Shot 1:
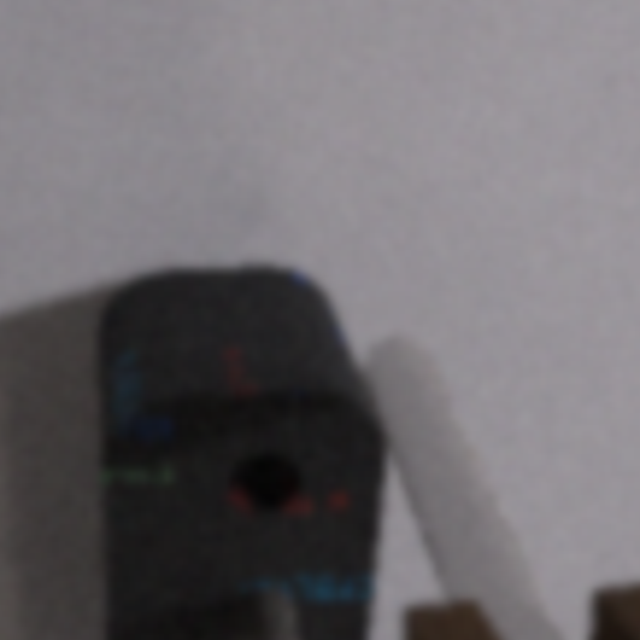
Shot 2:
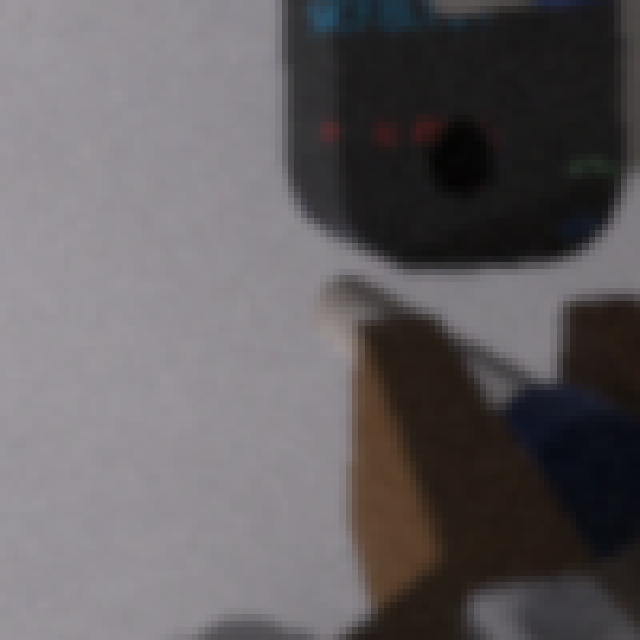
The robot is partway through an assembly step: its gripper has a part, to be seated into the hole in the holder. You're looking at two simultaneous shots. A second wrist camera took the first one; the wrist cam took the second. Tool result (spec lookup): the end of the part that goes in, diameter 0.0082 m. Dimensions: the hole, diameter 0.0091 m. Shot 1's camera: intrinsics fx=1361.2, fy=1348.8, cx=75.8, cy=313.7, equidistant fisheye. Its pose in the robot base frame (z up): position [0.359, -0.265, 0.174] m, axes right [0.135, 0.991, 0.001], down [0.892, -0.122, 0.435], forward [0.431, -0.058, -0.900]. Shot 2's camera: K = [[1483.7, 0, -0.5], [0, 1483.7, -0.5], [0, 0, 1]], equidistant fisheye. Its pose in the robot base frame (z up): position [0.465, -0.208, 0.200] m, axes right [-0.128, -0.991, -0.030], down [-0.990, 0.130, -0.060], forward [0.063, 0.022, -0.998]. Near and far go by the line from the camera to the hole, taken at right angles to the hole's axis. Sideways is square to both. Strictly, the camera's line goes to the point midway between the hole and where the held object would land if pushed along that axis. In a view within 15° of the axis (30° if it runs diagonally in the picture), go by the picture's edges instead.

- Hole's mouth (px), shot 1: [265, 483]
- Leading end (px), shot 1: [394, 365]
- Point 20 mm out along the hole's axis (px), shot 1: [287, 582]
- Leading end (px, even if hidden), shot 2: [347, 310]
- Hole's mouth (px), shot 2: [465, 157]
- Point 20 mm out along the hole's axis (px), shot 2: [520, 166]
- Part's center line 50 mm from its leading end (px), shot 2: [472, 399]
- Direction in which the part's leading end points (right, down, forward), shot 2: [0.03, 0.06, 1.00]
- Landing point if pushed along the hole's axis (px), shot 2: [345, 308]
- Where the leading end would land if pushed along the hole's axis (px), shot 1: [392, 360]
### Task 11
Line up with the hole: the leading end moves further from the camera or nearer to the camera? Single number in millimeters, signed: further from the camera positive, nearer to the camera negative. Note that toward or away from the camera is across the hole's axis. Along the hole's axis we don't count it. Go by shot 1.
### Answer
11
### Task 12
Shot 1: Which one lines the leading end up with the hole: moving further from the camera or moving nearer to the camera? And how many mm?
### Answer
Further, 11 mm
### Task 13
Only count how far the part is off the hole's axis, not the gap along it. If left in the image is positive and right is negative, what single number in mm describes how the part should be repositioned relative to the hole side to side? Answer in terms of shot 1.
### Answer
+19 mm
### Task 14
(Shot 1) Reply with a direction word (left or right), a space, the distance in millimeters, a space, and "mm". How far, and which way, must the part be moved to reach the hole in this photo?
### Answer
left 19 mm
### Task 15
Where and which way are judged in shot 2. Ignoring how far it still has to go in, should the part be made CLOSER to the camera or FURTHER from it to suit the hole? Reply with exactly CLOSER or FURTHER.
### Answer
FURTHER
